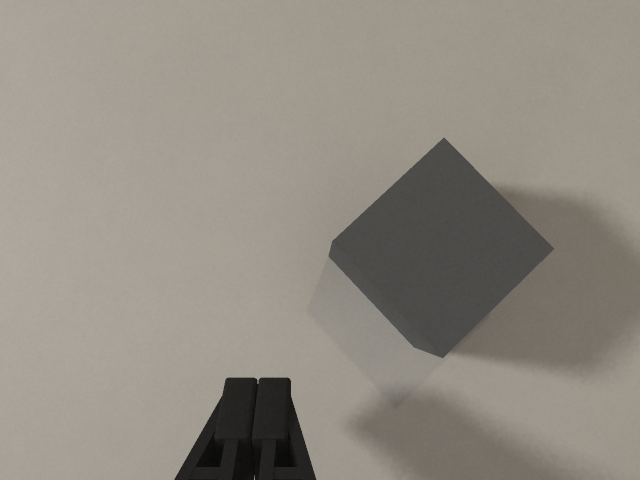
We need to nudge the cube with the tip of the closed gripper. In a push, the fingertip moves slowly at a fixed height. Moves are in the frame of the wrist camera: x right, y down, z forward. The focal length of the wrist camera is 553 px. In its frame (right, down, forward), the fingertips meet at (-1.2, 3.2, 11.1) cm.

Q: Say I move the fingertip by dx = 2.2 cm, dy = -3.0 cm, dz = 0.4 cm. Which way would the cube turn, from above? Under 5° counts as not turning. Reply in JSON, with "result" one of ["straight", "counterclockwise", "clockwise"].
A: {"result": "clockwise"}
